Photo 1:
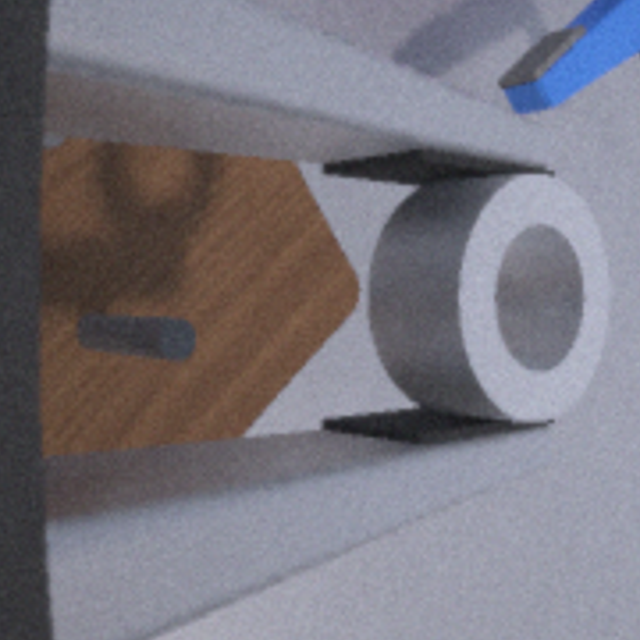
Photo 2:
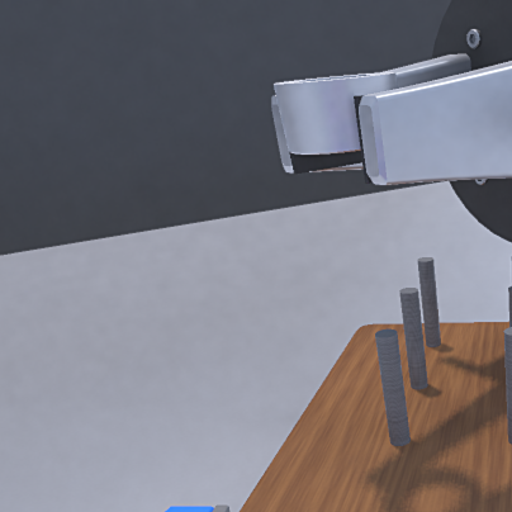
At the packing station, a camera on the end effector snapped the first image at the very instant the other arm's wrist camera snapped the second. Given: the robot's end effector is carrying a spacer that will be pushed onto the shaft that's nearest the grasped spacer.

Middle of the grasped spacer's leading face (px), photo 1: [449, 296]
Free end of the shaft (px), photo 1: [178, 339]
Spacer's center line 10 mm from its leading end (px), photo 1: [517, 297]
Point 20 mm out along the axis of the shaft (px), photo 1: [248, 344]
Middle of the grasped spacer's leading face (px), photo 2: [347, 144]
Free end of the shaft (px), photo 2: [386, 333]
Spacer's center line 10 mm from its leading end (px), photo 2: [338, 95]
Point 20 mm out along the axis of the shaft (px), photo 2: [376, 262]
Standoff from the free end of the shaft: 49.9 mm
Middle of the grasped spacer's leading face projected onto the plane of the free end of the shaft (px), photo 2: [376, 348]
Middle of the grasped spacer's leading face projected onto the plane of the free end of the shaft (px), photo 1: [224, 295]

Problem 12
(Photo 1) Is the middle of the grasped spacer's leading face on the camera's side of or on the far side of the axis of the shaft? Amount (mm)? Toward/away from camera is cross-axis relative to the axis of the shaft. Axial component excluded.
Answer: Far side, 8.0 mm

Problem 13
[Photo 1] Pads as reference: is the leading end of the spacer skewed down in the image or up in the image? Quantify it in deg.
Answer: Up, 1°

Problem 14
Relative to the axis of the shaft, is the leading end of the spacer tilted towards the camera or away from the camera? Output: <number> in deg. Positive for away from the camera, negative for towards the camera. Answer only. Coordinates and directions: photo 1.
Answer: -2

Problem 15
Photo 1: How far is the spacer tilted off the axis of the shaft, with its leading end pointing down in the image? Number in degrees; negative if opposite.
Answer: -1

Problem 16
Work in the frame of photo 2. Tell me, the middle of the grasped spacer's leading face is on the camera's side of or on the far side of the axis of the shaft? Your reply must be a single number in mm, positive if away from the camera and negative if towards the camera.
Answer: -9.8

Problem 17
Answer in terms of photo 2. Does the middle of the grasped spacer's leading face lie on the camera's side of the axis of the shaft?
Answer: Yes
